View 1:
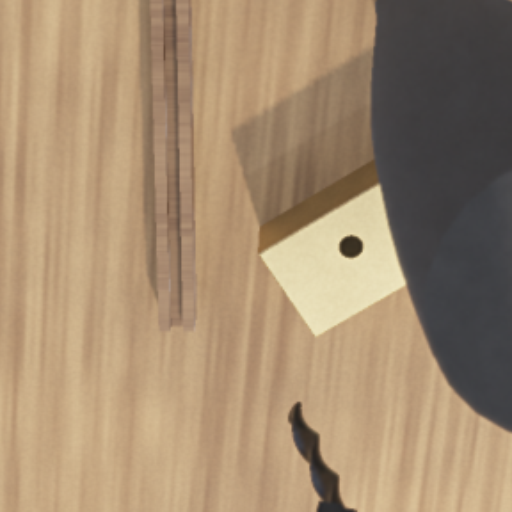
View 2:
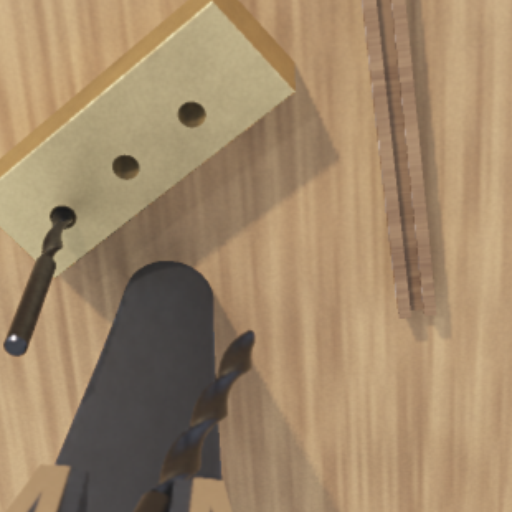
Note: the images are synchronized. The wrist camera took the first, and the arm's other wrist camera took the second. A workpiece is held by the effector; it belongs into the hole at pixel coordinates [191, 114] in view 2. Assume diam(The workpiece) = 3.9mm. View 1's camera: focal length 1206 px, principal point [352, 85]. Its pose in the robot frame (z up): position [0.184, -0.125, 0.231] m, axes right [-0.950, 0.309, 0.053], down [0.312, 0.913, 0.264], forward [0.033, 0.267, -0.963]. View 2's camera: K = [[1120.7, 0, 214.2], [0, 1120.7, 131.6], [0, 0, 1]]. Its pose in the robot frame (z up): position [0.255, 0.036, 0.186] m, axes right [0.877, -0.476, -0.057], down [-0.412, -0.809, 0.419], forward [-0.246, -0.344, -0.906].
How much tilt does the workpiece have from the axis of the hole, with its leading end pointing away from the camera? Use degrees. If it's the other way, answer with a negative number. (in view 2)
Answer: 0
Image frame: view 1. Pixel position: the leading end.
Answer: [294, 412]
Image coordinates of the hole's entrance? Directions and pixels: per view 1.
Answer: [351, 246]
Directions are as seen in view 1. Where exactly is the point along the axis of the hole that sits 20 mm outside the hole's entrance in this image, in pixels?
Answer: [356, 288]
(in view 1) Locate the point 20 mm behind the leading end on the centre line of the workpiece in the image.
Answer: [333, 496]
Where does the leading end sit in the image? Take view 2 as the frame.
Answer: [248, 342]
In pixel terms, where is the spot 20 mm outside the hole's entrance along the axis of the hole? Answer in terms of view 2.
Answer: [182, 163]
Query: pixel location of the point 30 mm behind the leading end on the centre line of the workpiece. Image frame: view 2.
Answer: [162, 499]
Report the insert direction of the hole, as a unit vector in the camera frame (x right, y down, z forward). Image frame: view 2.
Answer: [0.06, -0.42, 0.91]
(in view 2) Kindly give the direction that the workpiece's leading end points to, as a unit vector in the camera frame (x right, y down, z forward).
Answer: [0.32, -0.37, 0.87]
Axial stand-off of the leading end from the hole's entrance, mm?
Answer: 69 mm
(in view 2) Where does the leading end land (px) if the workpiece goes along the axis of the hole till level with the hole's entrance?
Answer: [259, 118]
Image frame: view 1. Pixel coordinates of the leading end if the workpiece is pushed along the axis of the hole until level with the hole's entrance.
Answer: [292, 235]
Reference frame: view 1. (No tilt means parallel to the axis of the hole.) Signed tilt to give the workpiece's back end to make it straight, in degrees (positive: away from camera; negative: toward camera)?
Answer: -5°
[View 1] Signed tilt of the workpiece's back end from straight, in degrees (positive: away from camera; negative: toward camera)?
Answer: +5°
